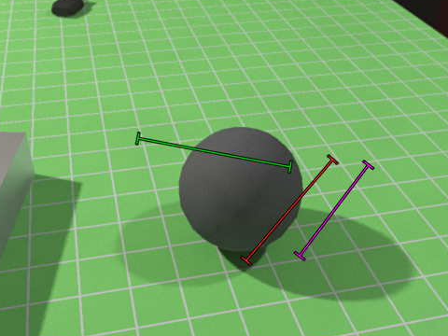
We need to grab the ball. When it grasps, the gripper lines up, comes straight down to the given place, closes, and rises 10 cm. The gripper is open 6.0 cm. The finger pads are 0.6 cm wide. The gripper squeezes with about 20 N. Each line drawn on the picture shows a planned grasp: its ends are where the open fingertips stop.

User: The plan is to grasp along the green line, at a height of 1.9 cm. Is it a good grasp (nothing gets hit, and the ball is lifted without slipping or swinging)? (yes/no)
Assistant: no
